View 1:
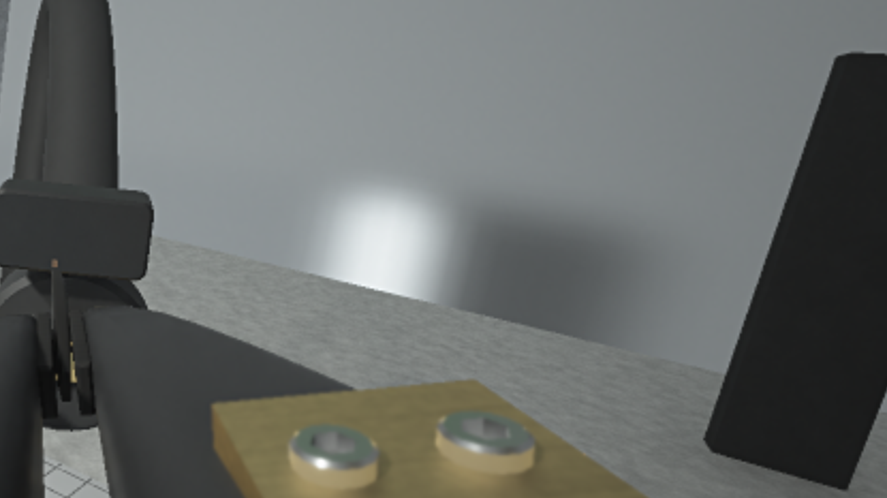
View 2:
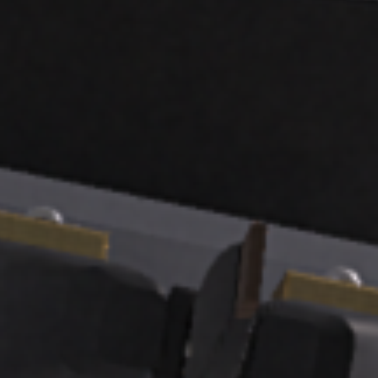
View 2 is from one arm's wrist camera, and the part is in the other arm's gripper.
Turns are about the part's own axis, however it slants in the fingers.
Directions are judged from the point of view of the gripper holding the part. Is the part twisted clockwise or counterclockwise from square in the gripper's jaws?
Clockwise

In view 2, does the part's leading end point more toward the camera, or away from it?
Toward

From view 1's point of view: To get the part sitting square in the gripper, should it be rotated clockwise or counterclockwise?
Counterclockwise
